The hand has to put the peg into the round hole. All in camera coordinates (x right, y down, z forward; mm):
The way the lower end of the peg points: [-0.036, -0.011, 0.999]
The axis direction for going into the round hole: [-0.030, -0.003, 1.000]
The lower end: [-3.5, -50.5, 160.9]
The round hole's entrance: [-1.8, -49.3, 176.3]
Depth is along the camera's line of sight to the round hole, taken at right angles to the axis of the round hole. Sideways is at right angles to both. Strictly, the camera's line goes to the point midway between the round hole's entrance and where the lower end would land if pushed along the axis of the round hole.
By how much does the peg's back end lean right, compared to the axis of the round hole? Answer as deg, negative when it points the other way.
0
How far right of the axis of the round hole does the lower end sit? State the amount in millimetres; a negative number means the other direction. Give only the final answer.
-2.2
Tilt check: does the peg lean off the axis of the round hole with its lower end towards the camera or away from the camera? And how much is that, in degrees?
0°
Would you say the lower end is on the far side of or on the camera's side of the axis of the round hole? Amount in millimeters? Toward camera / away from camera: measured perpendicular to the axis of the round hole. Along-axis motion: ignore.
Far side, 1.1 mm
